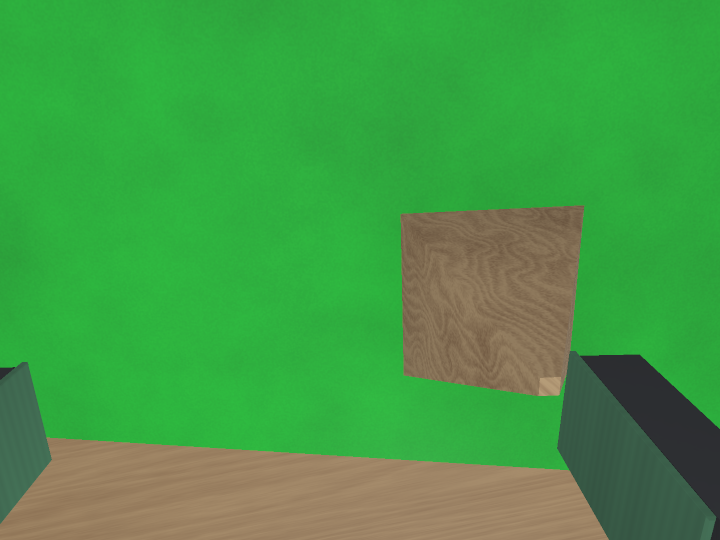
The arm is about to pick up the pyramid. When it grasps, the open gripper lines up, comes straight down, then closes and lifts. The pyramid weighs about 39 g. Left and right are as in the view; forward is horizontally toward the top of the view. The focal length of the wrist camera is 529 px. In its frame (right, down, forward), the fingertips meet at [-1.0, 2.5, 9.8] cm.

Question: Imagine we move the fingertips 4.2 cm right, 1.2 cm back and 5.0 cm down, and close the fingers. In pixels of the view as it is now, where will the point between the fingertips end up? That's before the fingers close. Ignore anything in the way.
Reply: [469, 340]

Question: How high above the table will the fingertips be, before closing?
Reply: 2.5 cm

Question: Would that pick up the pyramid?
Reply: Yes
